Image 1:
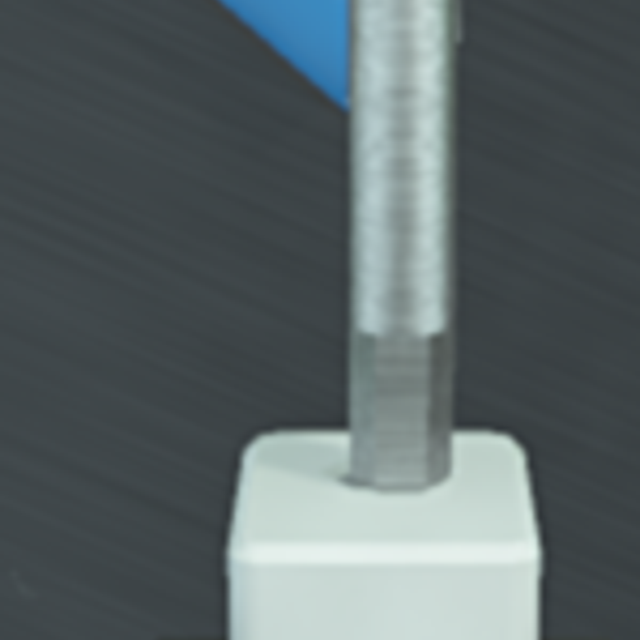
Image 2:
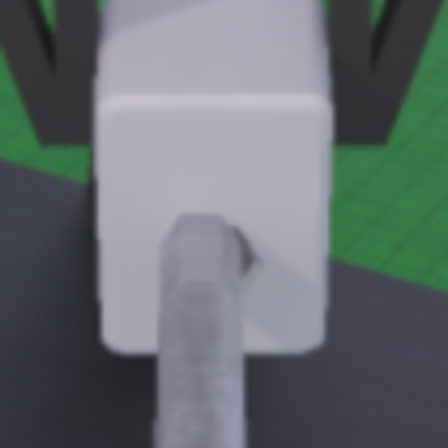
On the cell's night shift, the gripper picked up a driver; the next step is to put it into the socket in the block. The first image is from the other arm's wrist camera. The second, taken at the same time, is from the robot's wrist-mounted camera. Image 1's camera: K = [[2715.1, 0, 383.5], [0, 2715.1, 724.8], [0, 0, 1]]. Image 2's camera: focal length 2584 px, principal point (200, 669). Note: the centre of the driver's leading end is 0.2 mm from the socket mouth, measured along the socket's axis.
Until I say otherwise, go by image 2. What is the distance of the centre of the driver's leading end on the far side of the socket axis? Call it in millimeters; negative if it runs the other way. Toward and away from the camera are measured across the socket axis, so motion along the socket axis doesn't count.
-3
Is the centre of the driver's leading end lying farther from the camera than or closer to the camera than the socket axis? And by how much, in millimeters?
3 mm closer
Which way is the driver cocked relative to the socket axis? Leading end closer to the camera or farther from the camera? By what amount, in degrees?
0°
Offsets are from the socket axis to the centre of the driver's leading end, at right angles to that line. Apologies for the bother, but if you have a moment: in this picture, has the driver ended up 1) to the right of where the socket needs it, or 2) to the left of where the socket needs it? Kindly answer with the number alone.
2
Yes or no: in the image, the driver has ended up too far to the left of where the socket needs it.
Yes
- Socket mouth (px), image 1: (387, 471)
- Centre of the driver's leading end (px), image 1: (400, 481)
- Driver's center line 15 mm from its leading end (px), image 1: (402, 240)
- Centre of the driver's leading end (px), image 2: (200, 240)
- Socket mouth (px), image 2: (210, 266)
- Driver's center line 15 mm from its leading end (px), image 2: (200, 354)
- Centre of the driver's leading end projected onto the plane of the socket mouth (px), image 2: (200, 239)
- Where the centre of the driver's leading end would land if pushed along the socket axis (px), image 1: (400, 483)
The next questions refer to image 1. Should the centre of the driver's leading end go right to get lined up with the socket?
No
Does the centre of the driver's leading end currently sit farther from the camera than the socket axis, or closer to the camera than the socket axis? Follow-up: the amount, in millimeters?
3 mm closer
